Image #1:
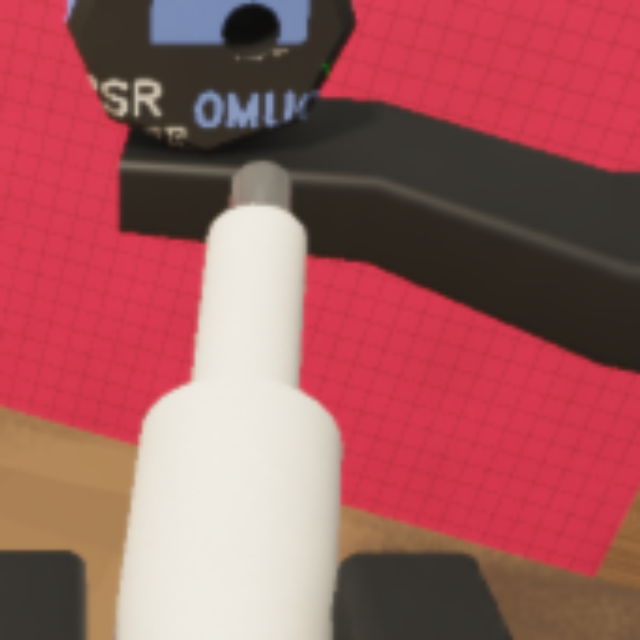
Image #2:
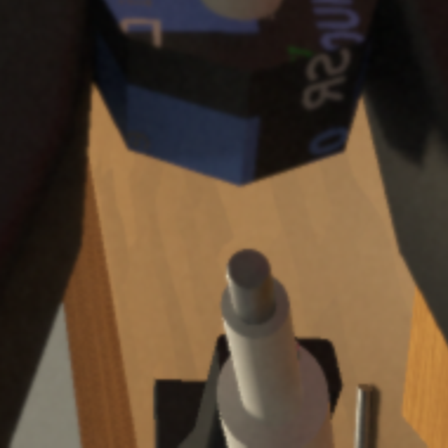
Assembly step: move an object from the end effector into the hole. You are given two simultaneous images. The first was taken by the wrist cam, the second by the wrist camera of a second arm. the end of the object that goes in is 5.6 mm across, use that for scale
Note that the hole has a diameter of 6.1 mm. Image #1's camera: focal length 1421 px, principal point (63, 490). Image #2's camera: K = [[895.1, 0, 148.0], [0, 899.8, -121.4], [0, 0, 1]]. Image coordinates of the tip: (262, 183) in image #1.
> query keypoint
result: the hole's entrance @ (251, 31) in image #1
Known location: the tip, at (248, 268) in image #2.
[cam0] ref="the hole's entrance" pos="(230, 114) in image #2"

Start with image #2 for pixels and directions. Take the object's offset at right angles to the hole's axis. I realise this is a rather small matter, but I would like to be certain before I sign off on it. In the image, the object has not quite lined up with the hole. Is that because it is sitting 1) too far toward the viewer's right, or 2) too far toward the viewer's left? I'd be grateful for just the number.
1

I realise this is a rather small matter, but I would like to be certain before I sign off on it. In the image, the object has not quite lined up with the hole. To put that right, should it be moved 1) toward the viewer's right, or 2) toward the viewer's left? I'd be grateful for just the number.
2

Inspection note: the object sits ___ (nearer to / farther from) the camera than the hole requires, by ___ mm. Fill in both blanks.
Farther from, 0.6 mm

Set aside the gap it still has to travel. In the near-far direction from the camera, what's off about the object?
It's too far from the camera.

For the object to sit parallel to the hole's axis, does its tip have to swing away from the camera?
yes

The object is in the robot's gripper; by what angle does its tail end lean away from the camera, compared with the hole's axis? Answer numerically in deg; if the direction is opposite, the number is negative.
+7

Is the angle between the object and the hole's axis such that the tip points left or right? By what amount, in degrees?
left, 10°

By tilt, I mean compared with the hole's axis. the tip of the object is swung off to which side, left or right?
left
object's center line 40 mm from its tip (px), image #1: (234, 518)
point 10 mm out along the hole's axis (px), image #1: (256, 72)
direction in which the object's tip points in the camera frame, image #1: [0.14, -0.78, 0.61]
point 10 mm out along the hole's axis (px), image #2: (225, 178)
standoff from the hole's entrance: 25.9 mm
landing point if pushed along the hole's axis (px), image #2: (264, 114)
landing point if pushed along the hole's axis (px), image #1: (248, 64)

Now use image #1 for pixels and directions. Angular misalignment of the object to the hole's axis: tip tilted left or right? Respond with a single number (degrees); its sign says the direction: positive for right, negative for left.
+7

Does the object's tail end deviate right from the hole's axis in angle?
no

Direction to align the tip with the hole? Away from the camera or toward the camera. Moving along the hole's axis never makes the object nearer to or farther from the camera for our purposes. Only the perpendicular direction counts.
toward

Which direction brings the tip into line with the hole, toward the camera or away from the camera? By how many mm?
toward, 3.6 mm

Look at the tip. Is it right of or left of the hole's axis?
left
